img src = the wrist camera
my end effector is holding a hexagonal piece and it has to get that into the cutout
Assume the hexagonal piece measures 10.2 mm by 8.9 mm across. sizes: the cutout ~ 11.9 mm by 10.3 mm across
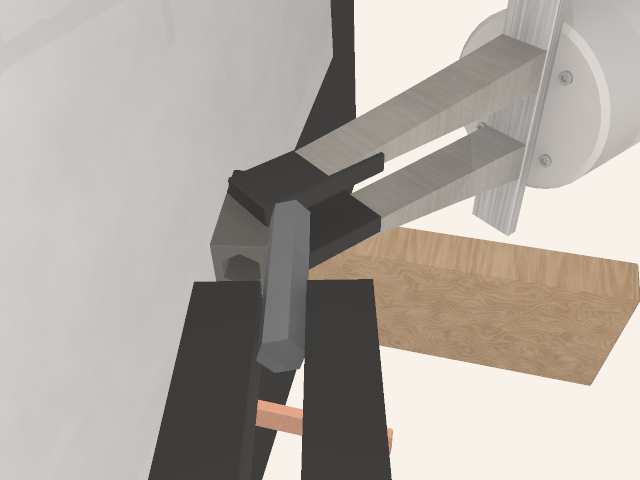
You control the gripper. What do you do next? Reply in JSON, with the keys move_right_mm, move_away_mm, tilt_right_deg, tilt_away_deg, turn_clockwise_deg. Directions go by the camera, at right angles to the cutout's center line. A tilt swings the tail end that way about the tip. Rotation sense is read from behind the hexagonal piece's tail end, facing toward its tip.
{"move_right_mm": -9.3, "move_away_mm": 23.5, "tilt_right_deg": -4, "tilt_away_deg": 3, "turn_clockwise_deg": -18}
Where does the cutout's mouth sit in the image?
(241, 270)
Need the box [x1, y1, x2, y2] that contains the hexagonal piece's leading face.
[271, 200, 309, 231]
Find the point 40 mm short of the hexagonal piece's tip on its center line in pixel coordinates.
(282, 334)
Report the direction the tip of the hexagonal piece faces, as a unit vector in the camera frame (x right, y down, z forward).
[-0.01, -0.63, 0.78]
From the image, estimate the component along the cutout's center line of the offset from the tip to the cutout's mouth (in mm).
1 mm
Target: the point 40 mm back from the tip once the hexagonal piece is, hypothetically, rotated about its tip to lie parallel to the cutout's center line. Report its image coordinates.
(267, 338)
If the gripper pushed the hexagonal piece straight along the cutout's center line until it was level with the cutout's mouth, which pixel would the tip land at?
(291, 212)
